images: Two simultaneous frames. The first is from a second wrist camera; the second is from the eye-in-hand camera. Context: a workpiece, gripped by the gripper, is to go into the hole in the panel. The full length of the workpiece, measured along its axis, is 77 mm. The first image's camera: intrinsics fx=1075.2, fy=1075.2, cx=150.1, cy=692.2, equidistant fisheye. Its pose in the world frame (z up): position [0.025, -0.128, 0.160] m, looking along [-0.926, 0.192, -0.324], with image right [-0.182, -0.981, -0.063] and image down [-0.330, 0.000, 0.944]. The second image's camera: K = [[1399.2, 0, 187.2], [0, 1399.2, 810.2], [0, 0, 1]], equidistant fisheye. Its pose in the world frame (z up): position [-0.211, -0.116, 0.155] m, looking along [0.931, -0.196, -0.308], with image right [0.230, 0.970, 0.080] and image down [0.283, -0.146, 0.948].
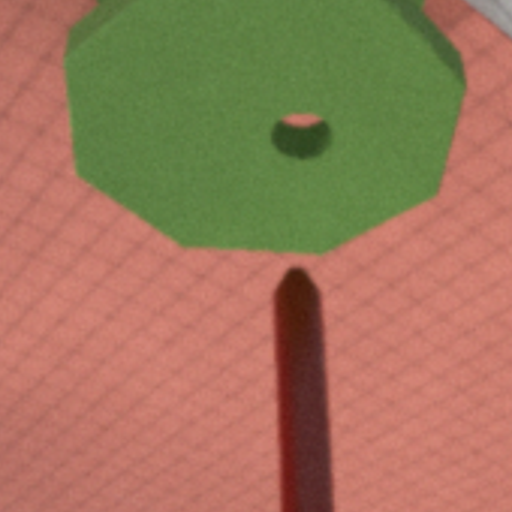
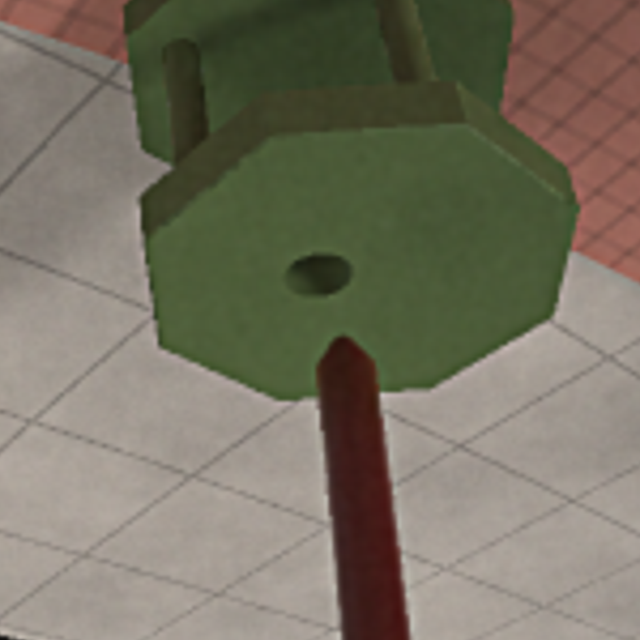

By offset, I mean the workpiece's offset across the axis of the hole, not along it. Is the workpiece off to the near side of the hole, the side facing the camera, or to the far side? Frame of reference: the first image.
far
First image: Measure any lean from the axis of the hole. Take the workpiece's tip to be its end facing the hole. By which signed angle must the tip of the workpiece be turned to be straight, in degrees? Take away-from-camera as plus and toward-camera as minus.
+7°
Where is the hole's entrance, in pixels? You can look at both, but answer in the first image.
(302,137)
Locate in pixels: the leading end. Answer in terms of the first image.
(295,271)
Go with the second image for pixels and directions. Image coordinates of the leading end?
(342,344)
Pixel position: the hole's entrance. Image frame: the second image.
(318,275)
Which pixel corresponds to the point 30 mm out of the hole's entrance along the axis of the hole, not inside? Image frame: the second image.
(352,481)
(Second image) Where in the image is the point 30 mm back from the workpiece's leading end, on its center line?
(368,564)
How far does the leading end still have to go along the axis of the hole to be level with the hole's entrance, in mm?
17 mm
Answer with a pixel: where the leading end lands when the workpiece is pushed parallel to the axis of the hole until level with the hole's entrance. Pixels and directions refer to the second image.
(321,227)
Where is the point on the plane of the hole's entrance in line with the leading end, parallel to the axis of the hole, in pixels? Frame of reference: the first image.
(294,182)
